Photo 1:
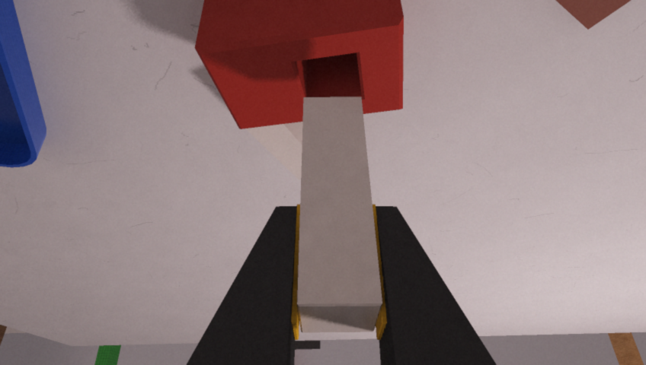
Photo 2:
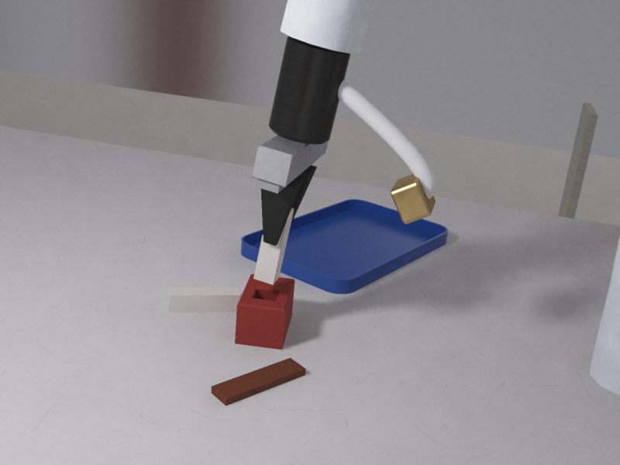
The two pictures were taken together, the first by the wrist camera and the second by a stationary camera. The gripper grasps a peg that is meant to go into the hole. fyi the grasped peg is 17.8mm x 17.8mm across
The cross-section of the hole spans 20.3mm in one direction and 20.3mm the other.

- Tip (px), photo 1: [331, 117]

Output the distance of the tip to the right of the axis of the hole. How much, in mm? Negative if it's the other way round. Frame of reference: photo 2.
-1

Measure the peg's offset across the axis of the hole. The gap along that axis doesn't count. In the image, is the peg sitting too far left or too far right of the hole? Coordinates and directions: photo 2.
Left
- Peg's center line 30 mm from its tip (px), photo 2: [272, 247]
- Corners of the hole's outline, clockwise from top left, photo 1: [294, 63], [356, 54], [361, 97], [306, 104]

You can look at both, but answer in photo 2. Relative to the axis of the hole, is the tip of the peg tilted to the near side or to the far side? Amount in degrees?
Far side, 1 degree
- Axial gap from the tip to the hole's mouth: 15 mm

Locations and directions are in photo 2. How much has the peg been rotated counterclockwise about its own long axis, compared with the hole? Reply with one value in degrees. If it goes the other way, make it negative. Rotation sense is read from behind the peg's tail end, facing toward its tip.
-9

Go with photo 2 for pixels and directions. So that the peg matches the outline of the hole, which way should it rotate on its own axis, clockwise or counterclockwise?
Counterclockwise
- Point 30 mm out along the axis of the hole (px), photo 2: [268, 262]

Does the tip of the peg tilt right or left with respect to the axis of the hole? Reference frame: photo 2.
Left
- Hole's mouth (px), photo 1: [329, 81]
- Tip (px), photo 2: [266, 278]
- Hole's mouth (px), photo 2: [266, 294]
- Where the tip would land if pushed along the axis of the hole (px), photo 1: [330, 83]

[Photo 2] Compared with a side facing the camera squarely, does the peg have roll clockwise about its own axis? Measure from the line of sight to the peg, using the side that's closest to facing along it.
Yes
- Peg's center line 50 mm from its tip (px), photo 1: [336, 255]
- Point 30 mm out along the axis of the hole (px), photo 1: [333, 153]
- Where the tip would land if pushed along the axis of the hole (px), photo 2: [265, 294]
